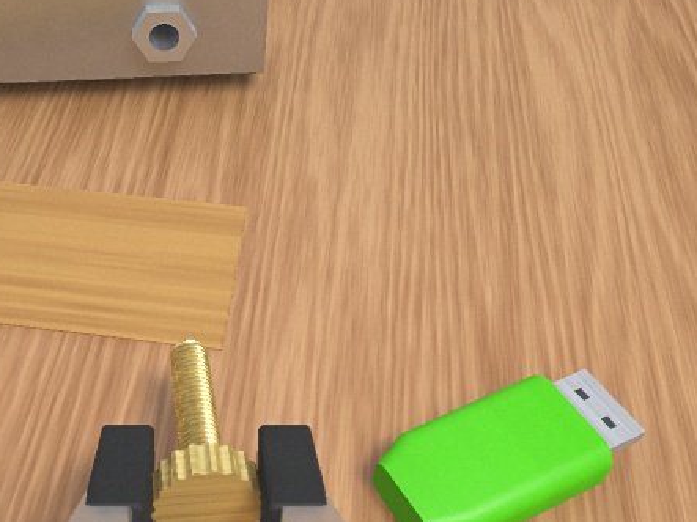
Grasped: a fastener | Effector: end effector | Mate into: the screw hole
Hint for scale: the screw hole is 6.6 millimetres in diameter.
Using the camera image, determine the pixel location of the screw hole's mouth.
(164, 37)
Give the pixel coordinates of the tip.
(189, 353)
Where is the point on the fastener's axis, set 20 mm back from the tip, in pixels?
(200, 445)
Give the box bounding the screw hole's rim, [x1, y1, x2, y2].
[149, 23, 179, 50]
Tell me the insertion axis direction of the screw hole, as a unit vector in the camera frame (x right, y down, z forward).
[-0.07, -0.76, 0.65]
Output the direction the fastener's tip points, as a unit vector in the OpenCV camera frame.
[-0.09, -0.61, 0.79]
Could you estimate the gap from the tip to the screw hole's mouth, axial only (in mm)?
87
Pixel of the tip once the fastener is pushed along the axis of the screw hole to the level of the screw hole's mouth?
(164, 40)
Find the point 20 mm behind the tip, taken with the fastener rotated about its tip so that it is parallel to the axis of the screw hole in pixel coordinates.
(197, 464)
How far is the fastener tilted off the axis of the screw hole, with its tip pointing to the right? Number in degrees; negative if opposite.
-2
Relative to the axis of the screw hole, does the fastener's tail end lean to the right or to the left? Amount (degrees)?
2° right
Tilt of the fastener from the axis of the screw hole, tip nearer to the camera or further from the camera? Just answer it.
further
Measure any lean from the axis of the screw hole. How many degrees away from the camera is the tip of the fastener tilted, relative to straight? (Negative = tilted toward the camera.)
12°
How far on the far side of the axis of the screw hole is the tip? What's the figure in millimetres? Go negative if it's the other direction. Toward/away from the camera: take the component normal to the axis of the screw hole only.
1
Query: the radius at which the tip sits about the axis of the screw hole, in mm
1
